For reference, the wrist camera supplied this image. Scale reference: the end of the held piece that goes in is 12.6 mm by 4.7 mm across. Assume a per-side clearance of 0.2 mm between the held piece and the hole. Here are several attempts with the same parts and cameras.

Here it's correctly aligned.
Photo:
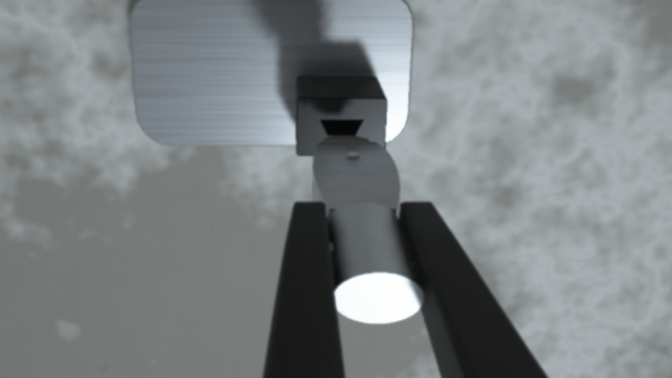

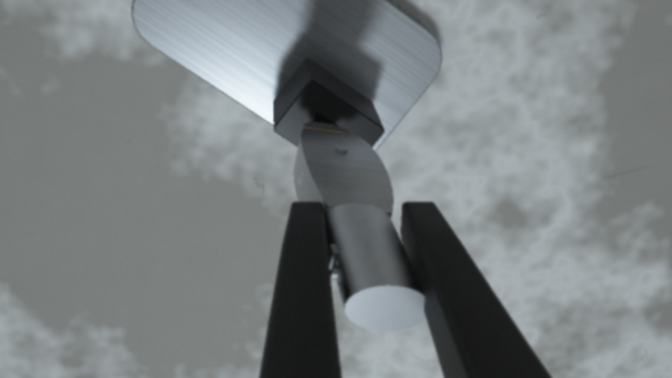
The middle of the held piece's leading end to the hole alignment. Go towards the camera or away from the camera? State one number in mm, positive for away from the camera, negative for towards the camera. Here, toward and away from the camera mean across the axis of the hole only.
+2
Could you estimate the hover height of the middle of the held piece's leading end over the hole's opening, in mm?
2 mm

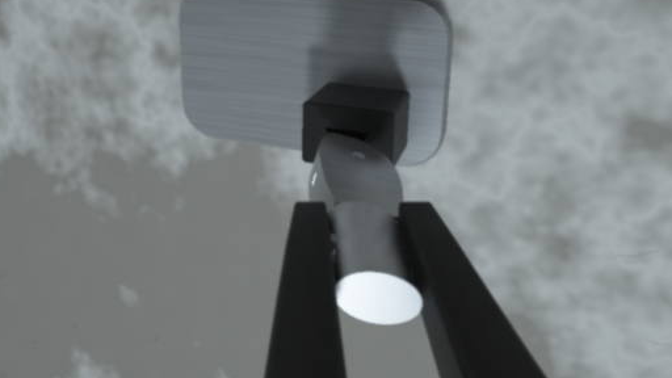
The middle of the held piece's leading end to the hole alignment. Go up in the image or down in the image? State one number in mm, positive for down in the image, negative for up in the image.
0
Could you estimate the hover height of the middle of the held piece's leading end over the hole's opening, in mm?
1 mm
